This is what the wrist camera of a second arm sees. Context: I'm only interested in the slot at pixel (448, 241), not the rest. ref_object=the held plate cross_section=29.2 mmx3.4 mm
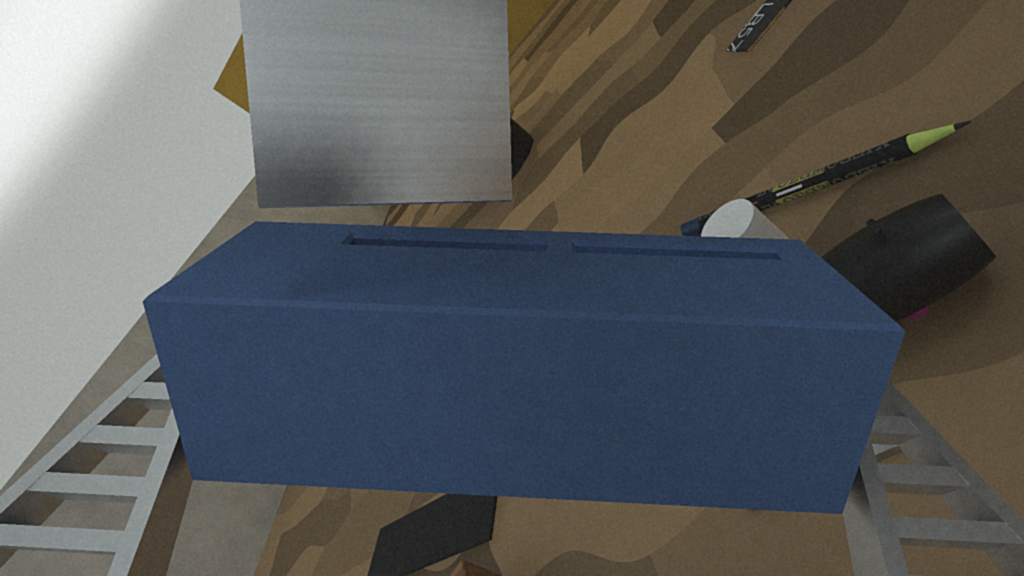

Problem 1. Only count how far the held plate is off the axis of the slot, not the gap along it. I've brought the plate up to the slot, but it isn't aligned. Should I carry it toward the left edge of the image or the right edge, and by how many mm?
The right edge, 7.1 mm
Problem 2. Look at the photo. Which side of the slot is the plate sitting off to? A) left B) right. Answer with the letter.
A
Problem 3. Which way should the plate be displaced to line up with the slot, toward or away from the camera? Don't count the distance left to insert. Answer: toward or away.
away
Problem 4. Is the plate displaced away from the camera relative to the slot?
No
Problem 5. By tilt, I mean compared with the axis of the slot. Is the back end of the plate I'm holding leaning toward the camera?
No.
